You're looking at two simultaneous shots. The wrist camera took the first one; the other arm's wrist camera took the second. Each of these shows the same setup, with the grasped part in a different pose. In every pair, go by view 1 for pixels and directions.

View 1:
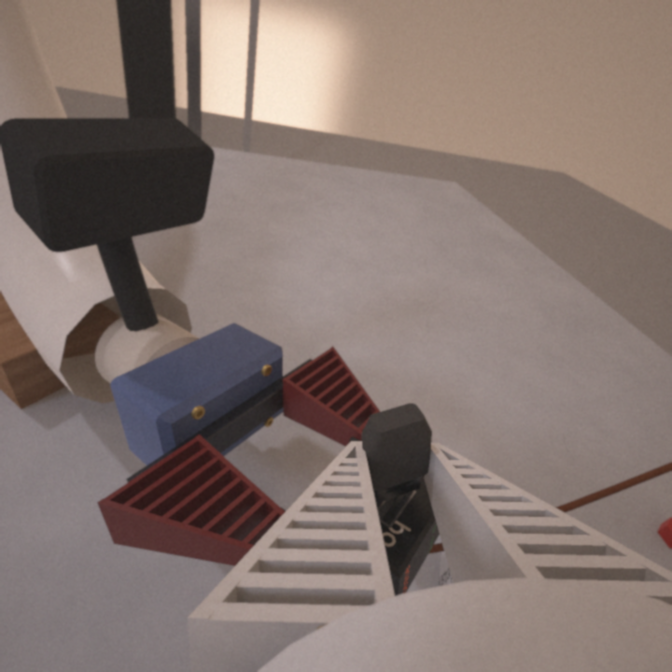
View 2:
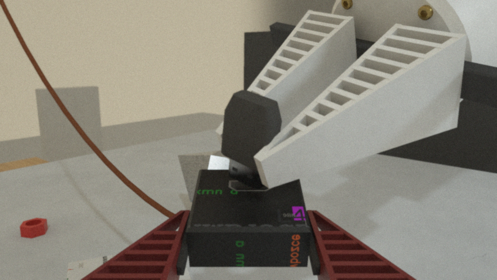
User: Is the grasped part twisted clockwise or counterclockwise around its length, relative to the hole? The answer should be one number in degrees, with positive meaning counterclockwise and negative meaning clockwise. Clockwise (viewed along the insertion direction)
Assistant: -35
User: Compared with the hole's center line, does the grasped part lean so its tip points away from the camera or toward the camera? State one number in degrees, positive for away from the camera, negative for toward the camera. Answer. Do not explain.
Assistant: 6
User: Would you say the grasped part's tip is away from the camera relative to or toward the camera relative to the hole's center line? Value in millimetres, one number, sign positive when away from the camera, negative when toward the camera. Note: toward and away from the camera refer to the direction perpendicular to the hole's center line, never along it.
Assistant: 2
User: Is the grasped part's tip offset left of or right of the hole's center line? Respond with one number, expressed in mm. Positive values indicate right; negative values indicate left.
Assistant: 0
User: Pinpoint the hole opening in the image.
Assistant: (394, 503)
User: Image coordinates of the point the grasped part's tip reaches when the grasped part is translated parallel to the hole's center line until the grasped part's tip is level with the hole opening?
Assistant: (395, 497)
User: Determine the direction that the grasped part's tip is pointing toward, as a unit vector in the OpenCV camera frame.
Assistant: [0.08, 0.83, 0.55]

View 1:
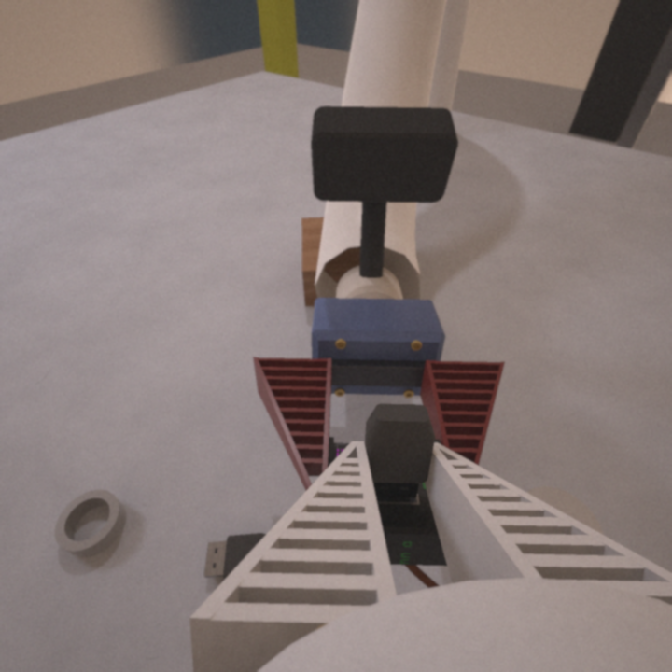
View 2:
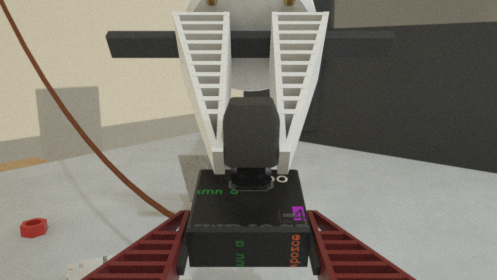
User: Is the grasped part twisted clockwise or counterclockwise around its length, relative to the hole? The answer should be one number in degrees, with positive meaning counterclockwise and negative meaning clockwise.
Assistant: 0
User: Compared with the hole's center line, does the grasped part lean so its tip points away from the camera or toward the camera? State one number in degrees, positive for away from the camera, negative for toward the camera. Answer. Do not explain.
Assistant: 0
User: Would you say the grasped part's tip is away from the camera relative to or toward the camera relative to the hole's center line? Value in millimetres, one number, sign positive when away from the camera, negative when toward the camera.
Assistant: 0
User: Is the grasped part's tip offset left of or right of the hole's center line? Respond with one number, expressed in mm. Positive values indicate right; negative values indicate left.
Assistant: 0
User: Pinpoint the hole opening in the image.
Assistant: (391, 494)
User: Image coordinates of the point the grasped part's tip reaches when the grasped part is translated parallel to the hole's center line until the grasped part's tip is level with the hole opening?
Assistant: (391, 494)
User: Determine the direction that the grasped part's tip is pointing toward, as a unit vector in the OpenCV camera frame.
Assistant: [-0.01, 0.87, 0.49]

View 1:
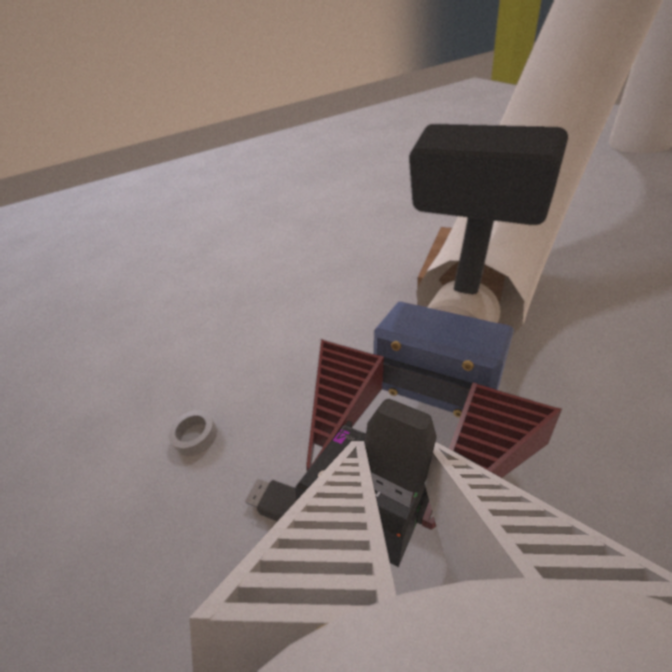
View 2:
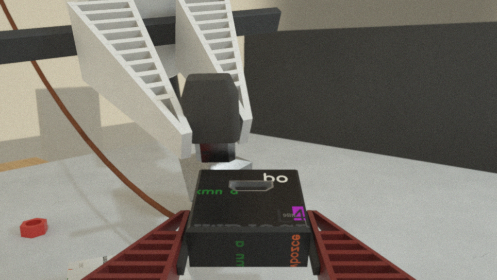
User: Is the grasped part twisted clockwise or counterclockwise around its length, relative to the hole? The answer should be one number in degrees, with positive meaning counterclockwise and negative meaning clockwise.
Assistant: -2
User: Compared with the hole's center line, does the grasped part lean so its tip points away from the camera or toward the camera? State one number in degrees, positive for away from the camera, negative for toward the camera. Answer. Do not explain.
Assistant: 0
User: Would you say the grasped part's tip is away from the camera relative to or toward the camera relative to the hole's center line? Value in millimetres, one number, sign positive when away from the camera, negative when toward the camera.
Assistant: -9
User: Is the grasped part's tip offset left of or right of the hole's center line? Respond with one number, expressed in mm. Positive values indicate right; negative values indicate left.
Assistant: 10
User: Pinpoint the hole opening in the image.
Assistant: (359, 480)
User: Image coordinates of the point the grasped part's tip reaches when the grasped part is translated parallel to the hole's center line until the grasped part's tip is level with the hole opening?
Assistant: (388, 508)
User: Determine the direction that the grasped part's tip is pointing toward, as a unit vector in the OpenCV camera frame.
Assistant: [-0.05, 0.86, 0.50]
